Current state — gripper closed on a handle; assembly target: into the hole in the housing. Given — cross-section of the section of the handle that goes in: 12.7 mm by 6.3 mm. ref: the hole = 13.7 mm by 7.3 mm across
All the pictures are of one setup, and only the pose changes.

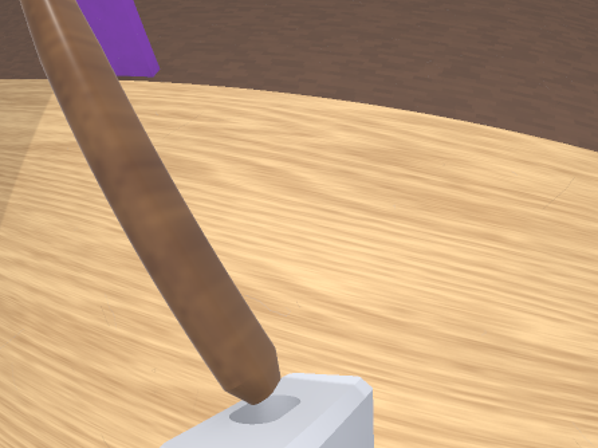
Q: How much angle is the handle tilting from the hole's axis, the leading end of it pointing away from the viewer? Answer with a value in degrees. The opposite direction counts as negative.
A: 0
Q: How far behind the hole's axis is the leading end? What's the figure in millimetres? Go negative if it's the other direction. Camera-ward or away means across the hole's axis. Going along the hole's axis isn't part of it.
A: 0
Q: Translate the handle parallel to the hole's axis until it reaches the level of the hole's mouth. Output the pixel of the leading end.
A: [267, 407]

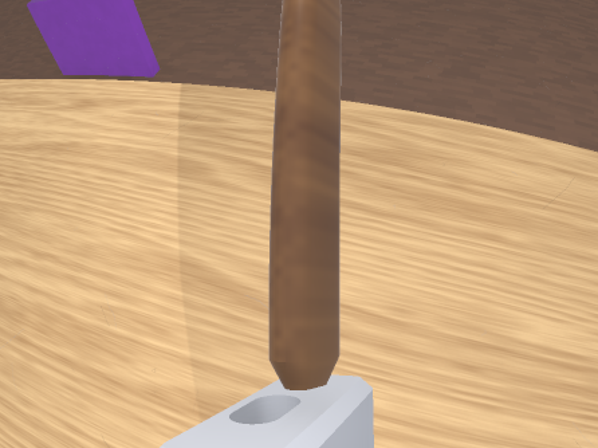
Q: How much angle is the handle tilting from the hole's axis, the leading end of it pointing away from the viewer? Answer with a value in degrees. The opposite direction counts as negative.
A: -6
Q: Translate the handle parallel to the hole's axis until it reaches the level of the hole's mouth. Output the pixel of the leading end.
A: [307, 407]

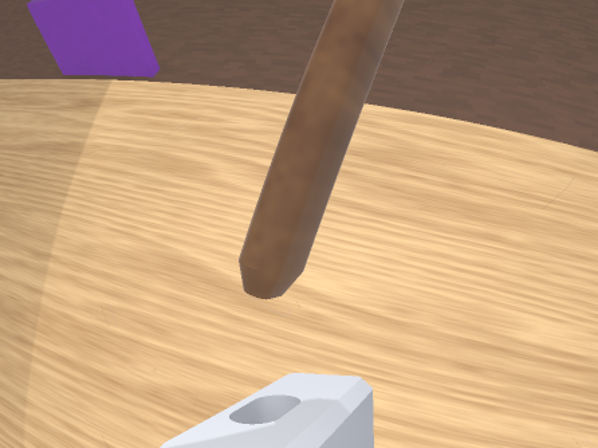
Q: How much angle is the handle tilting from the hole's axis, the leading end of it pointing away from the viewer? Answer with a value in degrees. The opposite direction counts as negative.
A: +12
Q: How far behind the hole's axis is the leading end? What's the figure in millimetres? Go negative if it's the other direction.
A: 0
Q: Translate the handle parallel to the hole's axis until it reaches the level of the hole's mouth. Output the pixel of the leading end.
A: [269, 407]

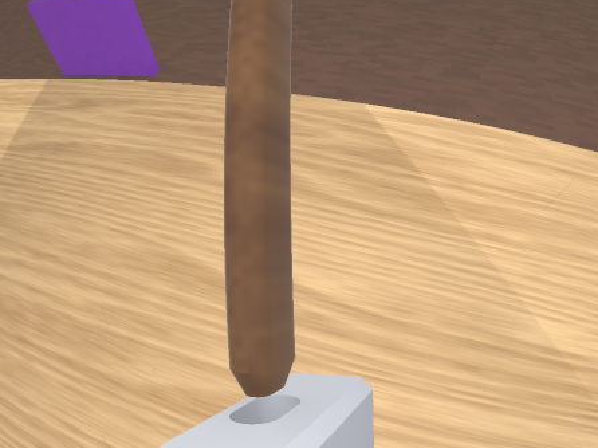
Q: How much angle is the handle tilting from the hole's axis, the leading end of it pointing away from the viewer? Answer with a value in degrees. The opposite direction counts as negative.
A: 0
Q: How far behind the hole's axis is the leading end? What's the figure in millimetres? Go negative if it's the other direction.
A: 0
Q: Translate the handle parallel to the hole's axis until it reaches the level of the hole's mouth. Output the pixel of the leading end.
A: [266, 407]

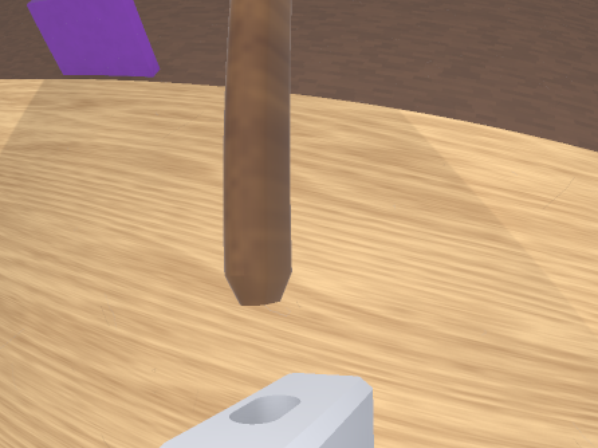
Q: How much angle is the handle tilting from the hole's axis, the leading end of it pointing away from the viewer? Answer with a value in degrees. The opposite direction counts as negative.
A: 0
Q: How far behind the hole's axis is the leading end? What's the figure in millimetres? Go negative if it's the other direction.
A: 0
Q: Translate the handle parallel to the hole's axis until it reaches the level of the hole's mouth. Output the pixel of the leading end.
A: [266, 408]

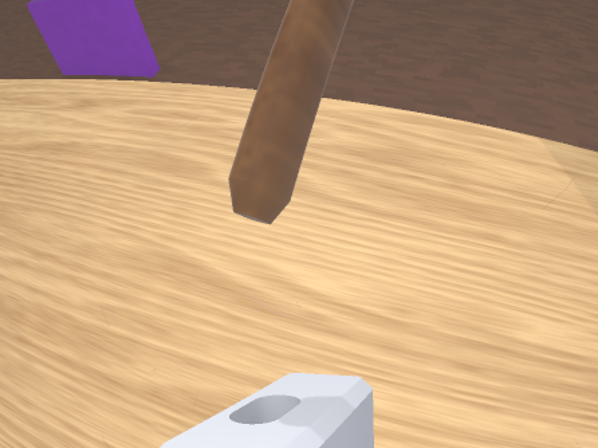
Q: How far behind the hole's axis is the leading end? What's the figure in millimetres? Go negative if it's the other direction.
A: +1
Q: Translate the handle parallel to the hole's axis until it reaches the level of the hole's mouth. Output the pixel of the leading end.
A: [260, 405]

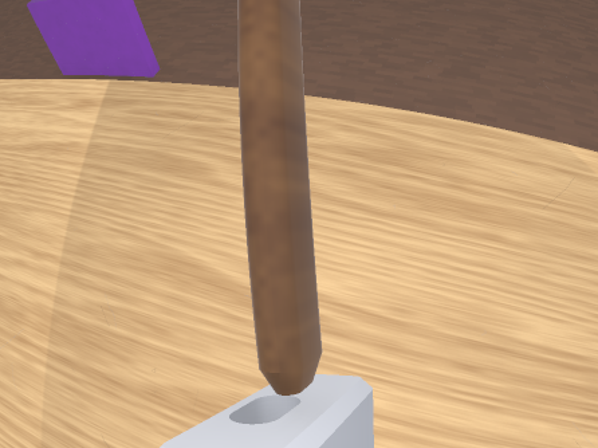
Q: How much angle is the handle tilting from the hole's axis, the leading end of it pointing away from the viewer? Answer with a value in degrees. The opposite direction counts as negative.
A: +3
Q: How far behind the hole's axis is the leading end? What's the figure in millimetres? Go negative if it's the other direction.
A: 0
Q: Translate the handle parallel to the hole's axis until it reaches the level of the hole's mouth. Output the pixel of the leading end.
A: [295, 406]

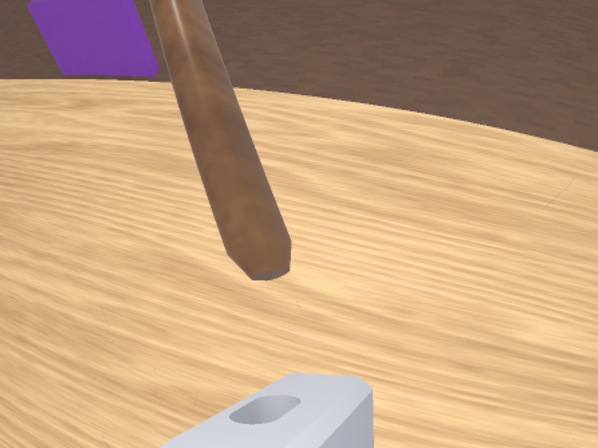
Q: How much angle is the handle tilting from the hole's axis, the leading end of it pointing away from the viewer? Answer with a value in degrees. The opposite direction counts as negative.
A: -15
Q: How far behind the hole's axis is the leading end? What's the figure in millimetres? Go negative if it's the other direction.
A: -1
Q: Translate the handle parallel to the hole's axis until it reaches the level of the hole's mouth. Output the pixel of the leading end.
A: [277, 409]
